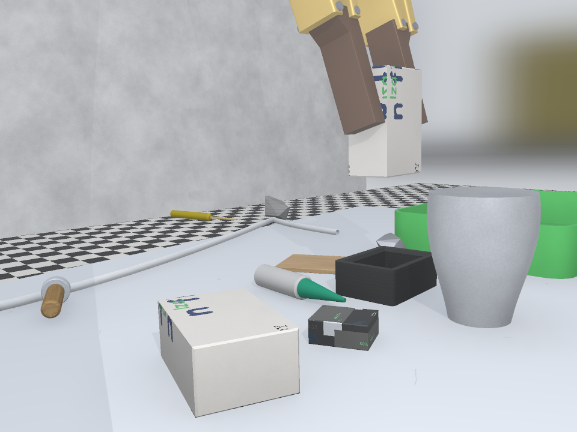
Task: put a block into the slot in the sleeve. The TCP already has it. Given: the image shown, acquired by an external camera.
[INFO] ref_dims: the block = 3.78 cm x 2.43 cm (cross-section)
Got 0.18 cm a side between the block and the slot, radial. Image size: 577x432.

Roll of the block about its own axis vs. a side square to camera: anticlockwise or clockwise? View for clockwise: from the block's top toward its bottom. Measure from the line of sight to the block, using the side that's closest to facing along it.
clockwise
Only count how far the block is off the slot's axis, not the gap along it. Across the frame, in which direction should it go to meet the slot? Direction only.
right
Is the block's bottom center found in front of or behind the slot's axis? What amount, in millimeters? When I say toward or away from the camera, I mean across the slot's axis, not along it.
Hard to tell from this view: probably between 3 mm in front and 8 mm behind. I'd look again from closer, or from another side.
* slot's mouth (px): (387, 256)
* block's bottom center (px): (385, 174)
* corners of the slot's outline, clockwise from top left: (346, 260), (384, 248), (426, 253), (390, 267)
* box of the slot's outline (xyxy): [346, 248, 426, 267]
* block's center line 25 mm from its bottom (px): (385, 130)
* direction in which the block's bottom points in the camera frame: [0.03, 0.99, 0.15]
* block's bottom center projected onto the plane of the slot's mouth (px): (385, 257)
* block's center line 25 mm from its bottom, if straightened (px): (385, 130)
